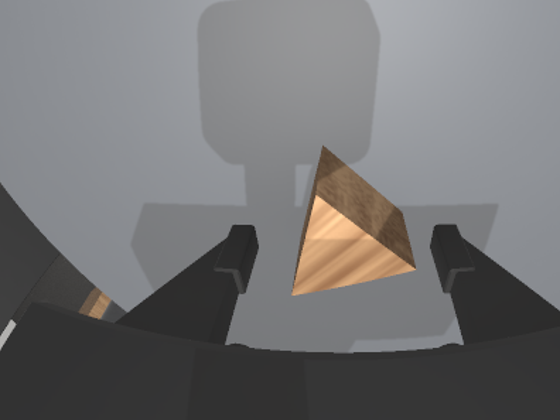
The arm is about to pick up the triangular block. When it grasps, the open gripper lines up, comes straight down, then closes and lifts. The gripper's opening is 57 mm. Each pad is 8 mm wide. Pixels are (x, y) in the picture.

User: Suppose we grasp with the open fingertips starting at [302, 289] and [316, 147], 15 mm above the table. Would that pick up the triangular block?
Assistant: Yes.
